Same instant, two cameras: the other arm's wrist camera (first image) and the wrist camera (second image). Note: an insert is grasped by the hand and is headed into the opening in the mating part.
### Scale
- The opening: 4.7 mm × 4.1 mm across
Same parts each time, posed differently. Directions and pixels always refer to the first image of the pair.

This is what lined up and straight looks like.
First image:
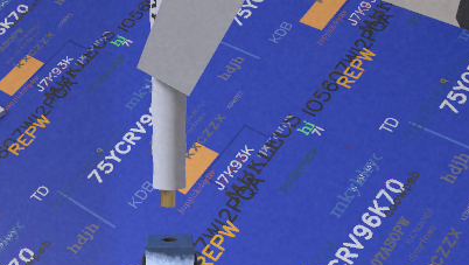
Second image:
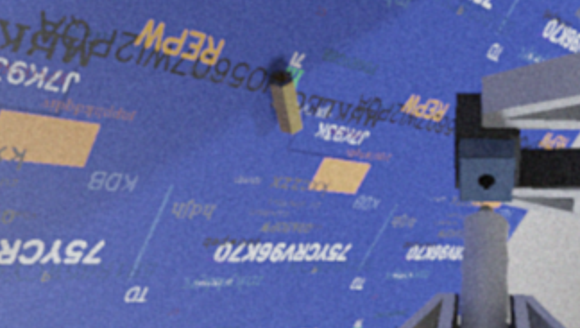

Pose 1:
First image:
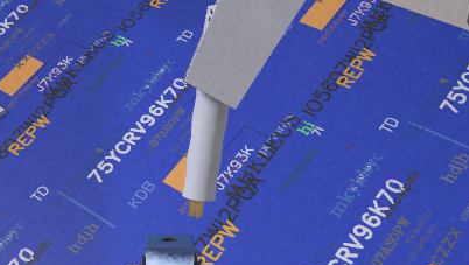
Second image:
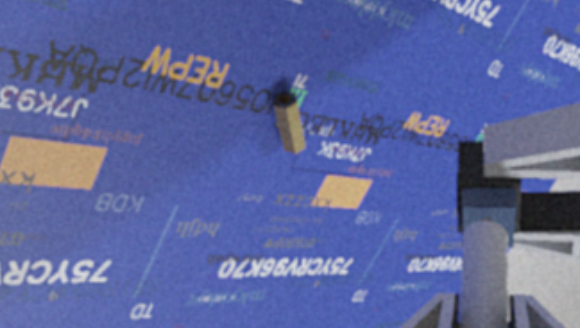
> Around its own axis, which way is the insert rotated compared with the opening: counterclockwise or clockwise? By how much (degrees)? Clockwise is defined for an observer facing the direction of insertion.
5.2 degrees counterclockwise
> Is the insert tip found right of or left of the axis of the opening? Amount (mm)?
8.0 mm right
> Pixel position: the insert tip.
(196, 216)
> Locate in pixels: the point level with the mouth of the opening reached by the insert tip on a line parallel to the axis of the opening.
(196, 239)

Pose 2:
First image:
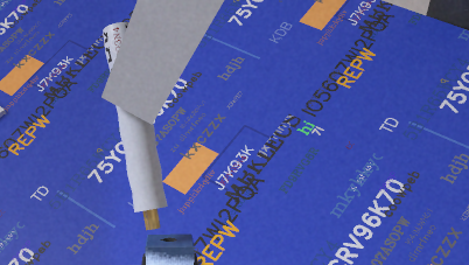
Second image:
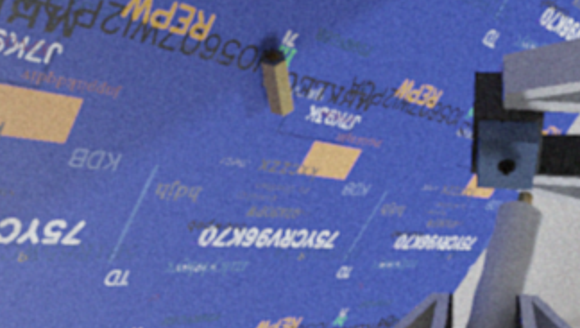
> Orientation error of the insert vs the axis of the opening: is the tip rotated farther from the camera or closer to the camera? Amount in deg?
12.2 degrees closer
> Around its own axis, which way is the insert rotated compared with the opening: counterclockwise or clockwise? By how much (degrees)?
3.4 degrees clockwise
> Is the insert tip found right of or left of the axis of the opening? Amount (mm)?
4.5 mm left
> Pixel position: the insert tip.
(154, 228)
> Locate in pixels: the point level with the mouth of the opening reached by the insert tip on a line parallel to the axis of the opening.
(154, 244)

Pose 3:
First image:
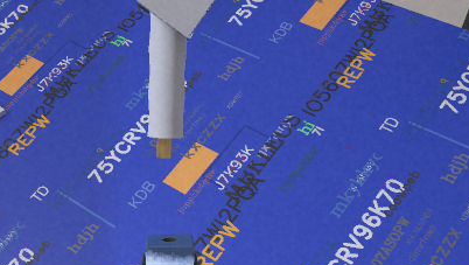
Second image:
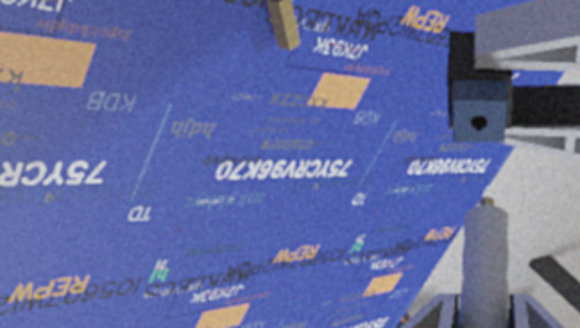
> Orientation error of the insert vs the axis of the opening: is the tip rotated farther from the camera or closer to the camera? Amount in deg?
0.1 degrees farther
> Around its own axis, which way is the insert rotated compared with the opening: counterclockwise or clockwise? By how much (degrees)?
26.7 degrees counterclockwise
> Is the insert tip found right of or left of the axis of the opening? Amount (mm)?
1.2 mm left
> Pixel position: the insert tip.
(164, 157)
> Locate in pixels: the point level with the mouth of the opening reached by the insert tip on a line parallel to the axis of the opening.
(165, 241)

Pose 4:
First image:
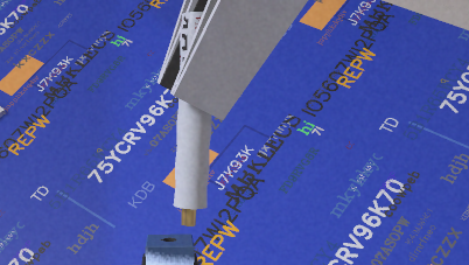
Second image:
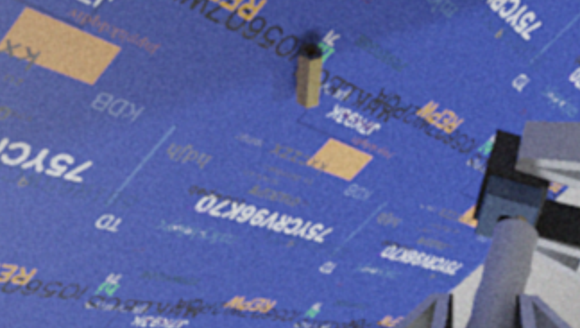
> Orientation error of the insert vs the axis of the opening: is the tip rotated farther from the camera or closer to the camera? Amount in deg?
2.2 degrees closer
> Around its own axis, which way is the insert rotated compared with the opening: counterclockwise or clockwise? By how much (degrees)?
0.1 degrees counterclockwise
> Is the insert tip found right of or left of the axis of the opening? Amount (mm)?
5.9 mm right
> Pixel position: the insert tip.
(189, 225)
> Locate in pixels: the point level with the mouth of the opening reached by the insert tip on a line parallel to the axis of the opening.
(189, 242)
